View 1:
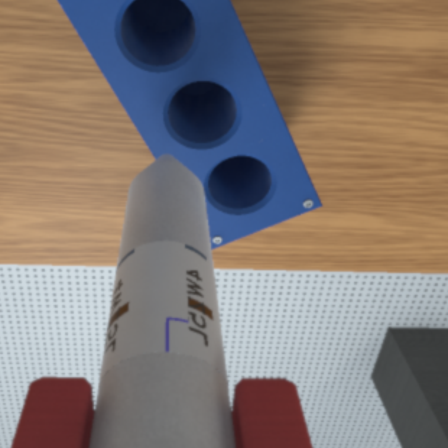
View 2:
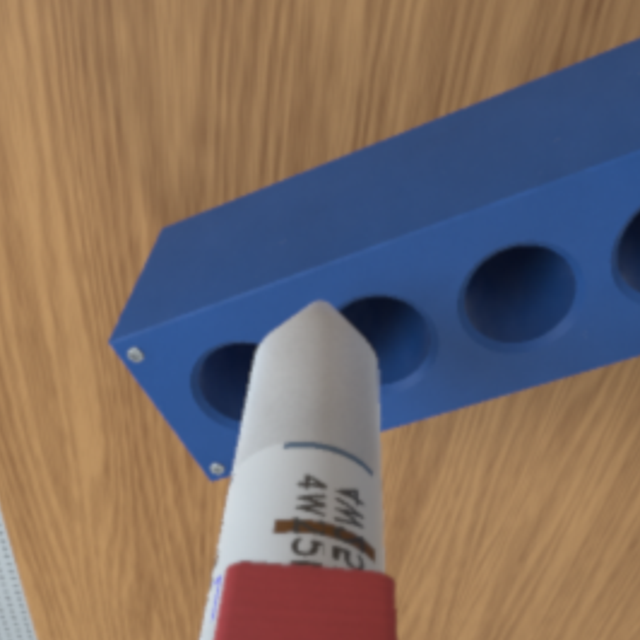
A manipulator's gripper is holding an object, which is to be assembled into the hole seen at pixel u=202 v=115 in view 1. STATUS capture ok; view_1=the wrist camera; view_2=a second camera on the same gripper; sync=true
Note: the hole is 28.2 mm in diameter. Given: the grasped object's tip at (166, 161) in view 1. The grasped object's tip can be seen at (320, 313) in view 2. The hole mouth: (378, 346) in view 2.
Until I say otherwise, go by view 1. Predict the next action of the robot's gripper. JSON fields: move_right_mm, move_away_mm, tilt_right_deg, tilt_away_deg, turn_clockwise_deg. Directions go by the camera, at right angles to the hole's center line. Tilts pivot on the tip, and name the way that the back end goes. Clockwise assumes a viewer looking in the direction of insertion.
{"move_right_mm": 15.6, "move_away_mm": -14.7, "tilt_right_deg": 0, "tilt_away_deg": 0, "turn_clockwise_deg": 0}
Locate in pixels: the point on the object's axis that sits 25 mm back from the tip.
(166, 198)
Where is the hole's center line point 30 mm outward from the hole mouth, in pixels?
(208, 152)
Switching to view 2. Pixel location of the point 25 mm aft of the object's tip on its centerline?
(315, 374)
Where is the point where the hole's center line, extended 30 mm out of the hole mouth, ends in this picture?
(380, 419)
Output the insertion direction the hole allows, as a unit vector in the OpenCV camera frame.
[0.00, -0.66, 0.75]
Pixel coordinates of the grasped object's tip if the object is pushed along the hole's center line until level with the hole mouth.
(322, 292)
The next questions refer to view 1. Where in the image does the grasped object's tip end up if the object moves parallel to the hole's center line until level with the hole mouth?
(166, 149)
